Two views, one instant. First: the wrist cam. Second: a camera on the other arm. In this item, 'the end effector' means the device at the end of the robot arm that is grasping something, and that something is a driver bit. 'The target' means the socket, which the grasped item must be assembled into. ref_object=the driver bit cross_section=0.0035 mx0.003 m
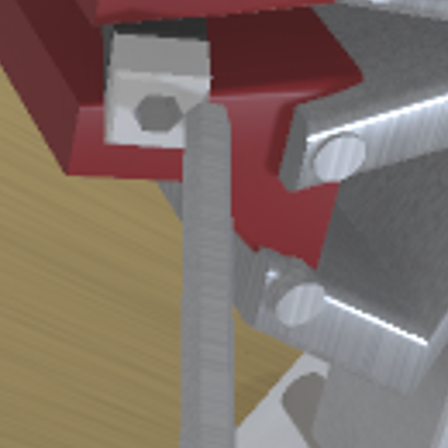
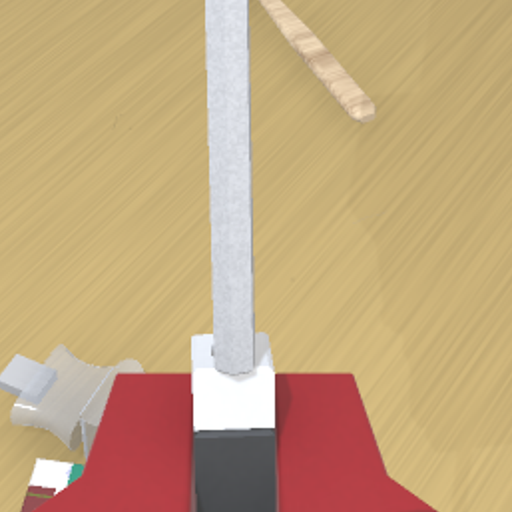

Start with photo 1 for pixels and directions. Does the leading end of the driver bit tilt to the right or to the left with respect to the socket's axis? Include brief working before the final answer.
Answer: Leading end at [207, 118]
30 mm back along its center line: [207, 398]
If it were straight, that would be at [232, 400]
The difference has a component of 24.4 px to the left
At about 16.22 px/mm, that's 24.4 / 16.22 = 1.5 mm
Its tail end leans asin(1.5 / 30) = 3° that way, so its leading end points to the right
Answer: Right

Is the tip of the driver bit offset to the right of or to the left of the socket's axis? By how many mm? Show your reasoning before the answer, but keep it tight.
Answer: Leading end at [207, 118], socket at [157, 114]
Gap along the axis ≈ 0.2 mm
Pushed straight in, it lands at [206, 116]
Its miss has a component of 48.8 px to the right
Scale that way ≈ 13.79 px/mm
Offset = 48.8 / 13.79 = 3.5 mm
Answer: 3.5 mm right

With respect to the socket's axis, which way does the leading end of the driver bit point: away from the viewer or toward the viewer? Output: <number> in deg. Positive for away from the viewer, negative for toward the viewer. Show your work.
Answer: Leading end at [207, 118]
30 mm back along its center line: [207, 398]
If it were straight, that would be at [232, 400]
The difference has a component of 3.2 px toward the viewer
At about 11.92 px/mm, that's 3.2 / 11.92 = 0.3 mm
Its tail end leans asin(0.3 / 30) = 1° that way, so its leading end points away from the viewer
Answer: 1

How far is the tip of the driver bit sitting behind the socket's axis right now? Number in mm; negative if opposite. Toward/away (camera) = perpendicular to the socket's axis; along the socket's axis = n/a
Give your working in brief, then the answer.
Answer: Photo 1: leading end at [207, 118], socket at [157, 114]
Photo 2: leading end at [235, 367], socket at [231, 350]
Let g be the gap along the axis, d the offset away from photo 1's camera, and s the offset to the right in photo 1
s ≈ 3.5 mm
In photo 1 it looks 0.5 mm out along the axis: 0.58 g + 0.81 d - 0.02 s = 0.5
In photo 2 it looks -1.4 mm out along the axis: 0.9 g - 0.1 d - 0.43 s = -1.4
Solving: g = 0.2 mm, d = 0.6 mm
Answer: 0.6

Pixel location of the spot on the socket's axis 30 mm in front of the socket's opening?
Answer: [174, 395]

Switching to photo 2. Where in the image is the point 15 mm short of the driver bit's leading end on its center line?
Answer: [231, 182]

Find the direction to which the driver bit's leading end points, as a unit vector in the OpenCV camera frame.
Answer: [0.02, 0.97, 0.25]

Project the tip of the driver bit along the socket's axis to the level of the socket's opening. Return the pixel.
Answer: [235, 370]

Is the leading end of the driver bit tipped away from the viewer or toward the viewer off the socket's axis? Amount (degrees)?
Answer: 3° toward

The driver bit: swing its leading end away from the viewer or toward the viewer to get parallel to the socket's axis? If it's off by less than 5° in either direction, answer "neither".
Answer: neither
